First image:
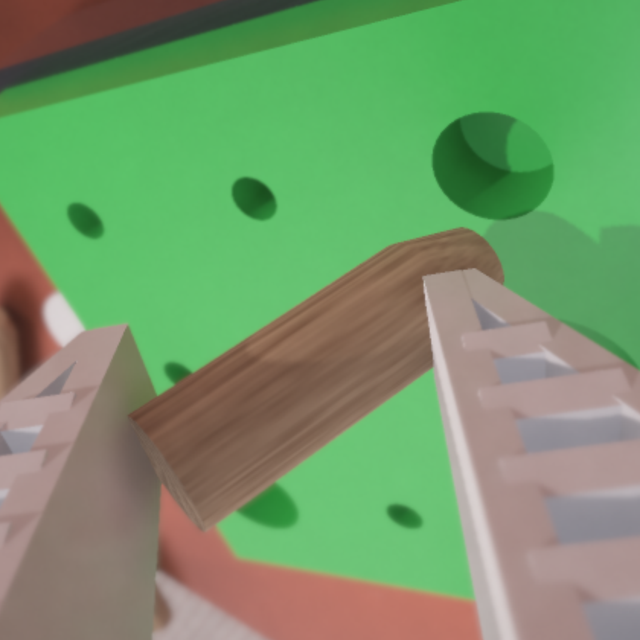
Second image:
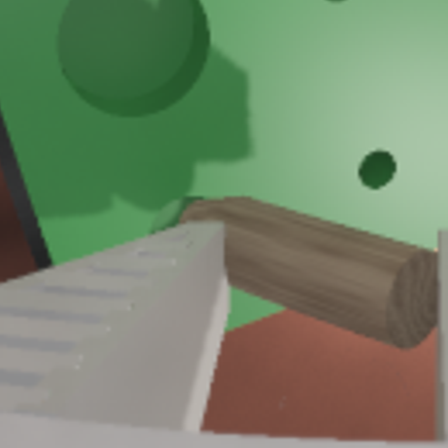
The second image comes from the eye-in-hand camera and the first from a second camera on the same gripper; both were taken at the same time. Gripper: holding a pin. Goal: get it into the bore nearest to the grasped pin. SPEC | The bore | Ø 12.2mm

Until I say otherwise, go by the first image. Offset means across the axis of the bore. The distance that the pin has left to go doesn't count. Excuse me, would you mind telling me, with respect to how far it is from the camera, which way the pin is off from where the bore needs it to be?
Too far from the camera
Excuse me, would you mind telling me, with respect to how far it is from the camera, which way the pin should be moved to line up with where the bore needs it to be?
Nearer the camera
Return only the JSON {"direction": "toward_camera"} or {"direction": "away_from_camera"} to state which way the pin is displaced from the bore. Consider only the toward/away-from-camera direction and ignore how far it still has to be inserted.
{"direction": "away_from_camera"}
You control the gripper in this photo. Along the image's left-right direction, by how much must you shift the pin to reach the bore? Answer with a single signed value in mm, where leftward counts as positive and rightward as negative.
+2.7 mm
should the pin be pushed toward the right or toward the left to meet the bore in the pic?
toward the left
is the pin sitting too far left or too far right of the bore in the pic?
too far right
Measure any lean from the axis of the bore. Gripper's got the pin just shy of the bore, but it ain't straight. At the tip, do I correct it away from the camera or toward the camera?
Away
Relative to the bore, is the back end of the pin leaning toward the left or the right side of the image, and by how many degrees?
Toward the left side, 25 degrees
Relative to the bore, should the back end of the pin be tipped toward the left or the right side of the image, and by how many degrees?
Toward the right side, 25 degrees
